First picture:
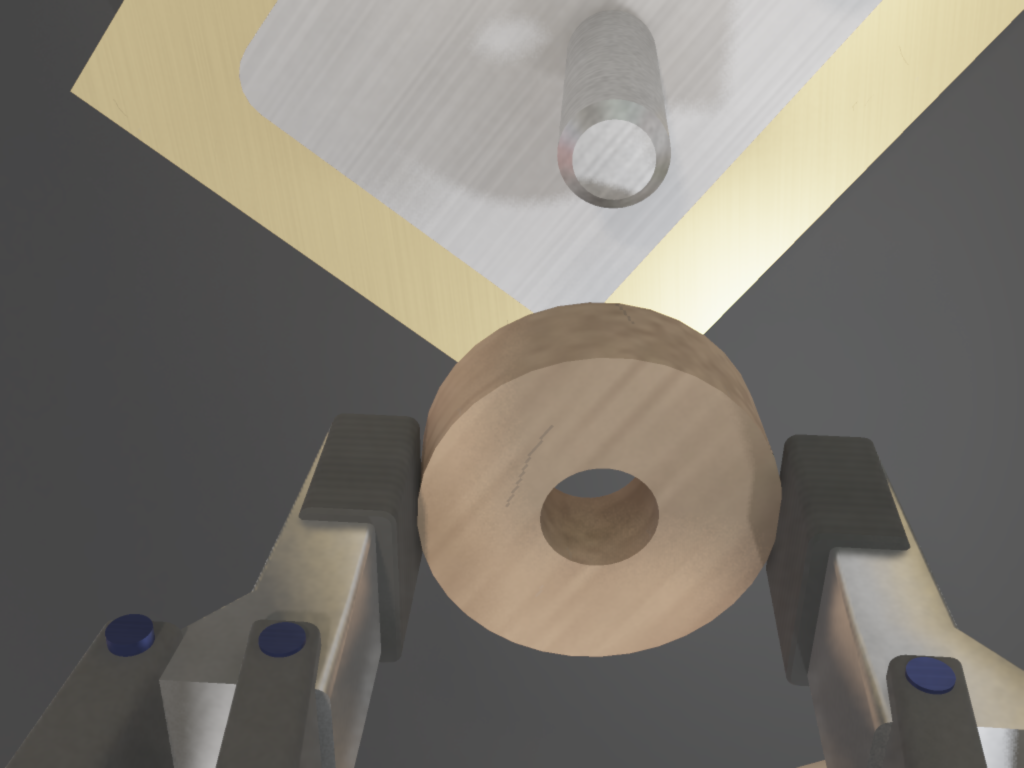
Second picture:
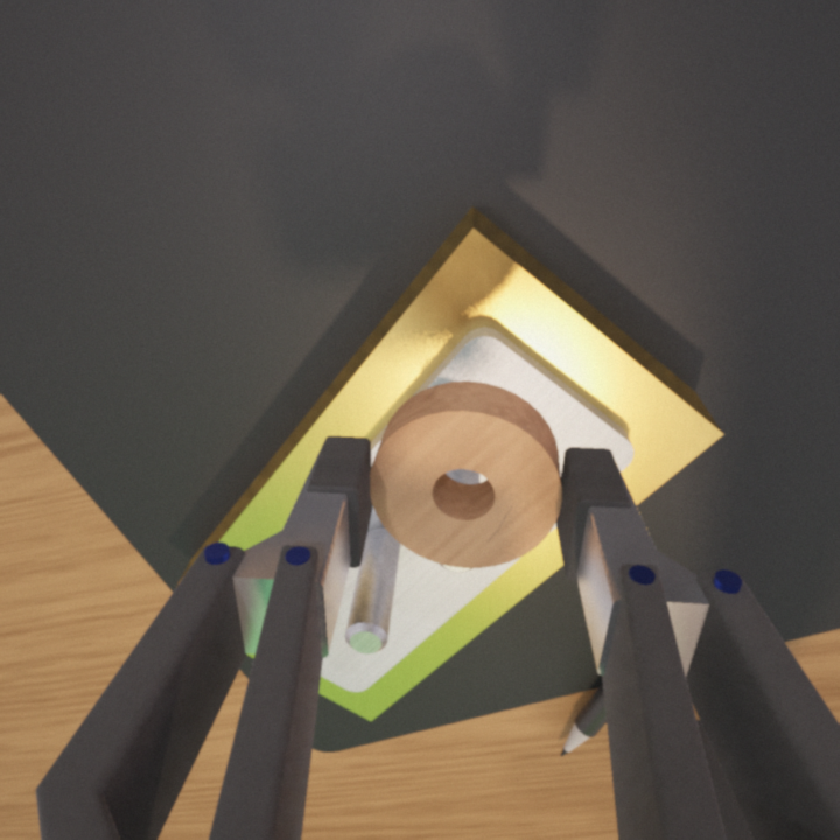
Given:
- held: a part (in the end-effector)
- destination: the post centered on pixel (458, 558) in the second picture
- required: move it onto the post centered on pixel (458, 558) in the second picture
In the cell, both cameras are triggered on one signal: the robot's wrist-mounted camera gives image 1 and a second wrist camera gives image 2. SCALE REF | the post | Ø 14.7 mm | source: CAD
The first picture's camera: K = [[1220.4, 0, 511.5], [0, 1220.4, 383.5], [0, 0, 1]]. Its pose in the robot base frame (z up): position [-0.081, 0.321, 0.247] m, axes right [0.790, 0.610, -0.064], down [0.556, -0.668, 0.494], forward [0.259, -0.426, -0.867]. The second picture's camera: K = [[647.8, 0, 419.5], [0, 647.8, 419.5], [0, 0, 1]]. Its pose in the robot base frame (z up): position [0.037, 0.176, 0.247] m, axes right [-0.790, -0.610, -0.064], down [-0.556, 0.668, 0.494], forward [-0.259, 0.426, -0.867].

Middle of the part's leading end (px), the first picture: (590, 452)
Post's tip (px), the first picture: (614, 160)
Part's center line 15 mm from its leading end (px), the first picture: (599, 515)
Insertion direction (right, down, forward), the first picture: [0.06, -0.49, 0.87]
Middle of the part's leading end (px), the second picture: (468, 460)
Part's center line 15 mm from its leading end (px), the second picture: (463, 493)
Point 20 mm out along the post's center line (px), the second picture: (457, 607)
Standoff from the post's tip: 6.8 mm
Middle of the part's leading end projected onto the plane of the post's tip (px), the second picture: (468, 446)
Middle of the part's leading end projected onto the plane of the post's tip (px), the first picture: (591, 426)

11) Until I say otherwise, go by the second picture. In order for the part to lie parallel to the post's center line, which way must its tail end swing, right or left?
Right

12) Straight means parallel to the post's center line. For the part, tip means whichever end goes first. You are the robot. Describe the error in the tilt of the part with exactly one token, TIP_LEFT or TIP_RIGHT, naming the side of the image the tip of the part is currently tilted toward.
TIP_RIGHT

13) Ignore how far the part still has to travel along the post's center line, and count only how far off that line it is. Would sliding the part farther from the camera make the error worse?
No

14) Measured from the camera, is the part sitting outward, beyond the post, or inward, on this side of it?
Inward

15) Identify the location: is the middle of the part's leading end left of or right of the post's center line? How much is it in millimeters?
Right, 2.7 mm

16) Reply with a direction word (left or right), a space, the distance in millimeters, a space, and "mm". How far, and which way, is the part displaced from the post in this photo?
right 2.7 mm
